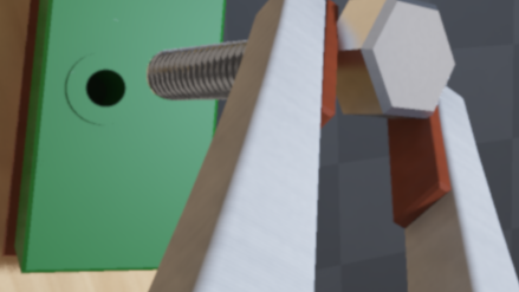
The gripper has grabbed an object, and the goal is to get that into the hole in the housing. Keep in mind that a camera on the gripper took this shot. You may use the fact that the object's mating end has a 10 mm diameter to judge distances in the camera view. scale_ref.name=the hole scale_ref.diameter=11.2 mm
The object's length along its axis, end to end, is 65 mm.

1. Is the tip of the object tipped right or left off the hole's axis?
Left

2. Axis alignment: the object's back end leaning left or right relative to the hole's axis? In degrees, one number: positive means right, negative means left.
16

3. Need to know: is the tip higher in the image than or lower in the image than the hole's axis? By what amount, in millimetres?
Lower, 0.3 mm

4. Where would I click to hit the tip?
(168, 75)

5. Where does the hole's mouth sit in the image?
(105, 88)

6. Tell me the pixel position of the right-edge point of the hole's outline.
(125, 88)

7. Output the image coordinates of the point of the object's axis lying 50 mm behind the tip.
(338, 62)

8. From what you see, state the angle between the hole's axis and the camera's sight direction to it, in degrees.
8°

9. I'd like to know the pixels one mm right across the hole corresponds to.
3.6

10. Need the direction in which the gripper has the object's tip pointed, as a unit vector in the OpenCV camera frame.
[-0.70, 0.04, 0.72]

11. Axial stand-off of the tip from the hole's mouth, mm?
Unclear when looking along the axis: about 73 to 98 mm. A side view would settle it.

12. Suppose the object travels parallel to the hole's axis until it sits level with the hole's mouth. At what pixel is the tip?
(105, 89)

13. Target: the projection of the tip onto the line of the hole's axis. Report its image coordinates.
(169, 73)

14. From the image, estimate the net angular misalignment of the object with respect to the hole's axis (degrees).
16°
